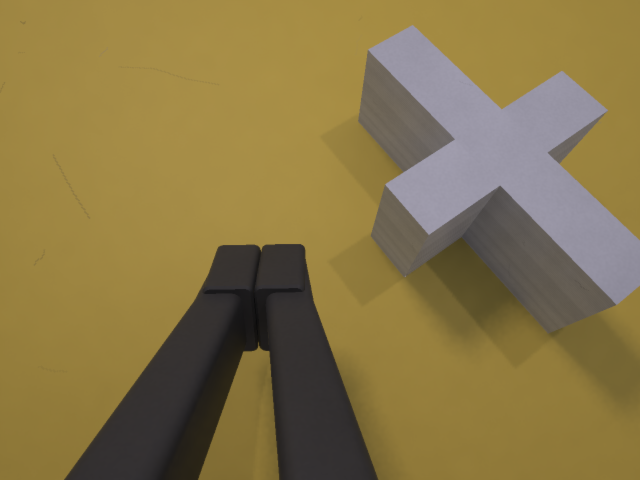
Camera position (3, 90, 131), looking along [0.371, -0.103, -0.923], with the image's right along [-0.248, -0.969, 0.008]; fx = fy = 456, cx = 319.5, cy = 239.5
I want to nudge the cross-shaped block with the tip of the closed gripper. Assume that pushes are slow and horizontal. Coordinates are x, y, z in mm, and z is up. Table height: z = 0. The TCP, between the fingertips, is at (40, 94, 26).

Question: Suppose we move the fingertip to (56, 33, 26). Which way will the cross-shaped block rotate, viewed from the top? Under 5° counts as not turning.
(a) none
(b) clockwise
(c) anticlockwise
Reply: a
